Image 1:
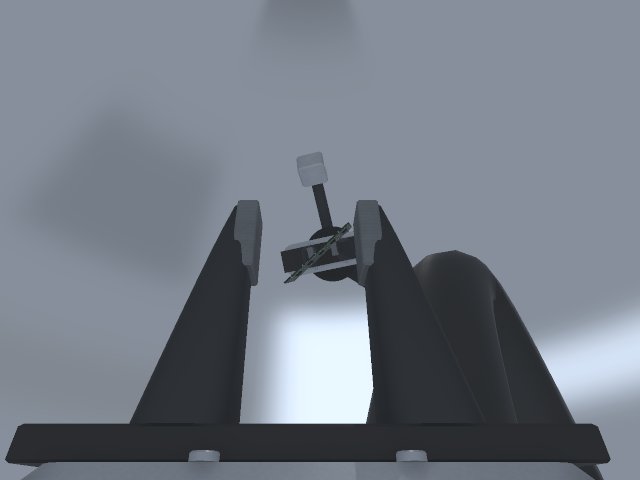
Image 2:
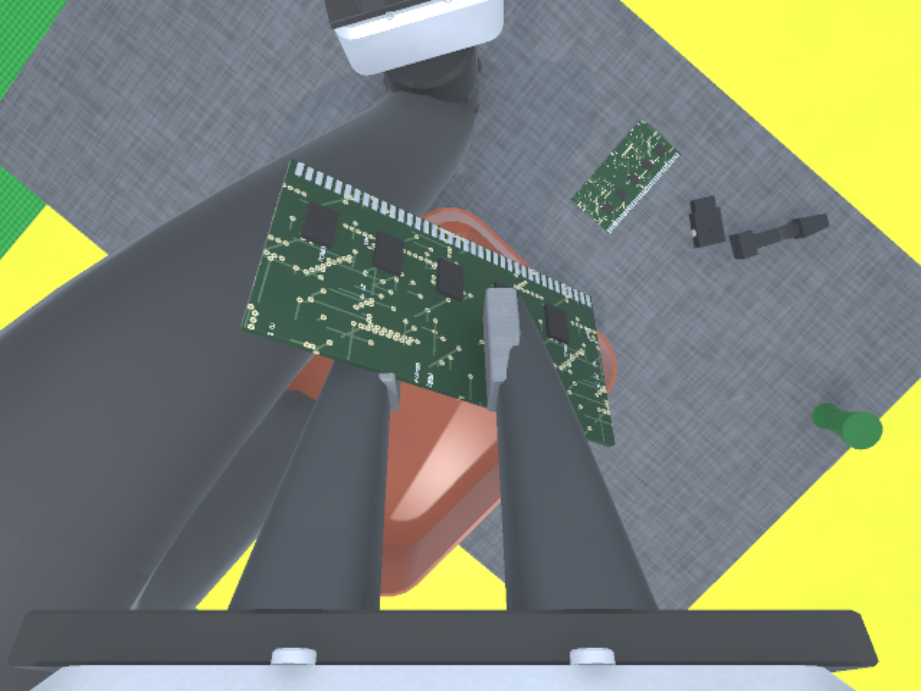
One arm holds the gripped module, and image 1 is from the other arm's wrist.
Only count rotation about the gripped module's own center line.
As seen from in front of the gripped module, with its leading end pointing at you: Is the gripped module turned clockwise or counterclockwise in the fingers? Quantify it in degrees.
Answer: 30.9° counterclockwise

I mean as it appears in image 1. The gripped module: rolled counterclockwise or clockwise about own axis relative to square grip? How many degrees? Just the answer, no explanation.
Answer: 30.9° counterclockwise

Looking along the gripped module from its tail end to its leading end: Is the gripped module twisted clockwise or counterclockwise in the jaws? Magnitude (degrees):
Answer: 30.9° clockwise

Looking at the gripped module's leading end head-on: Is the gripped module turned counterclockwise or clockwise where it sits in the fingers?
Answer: counterclockwise
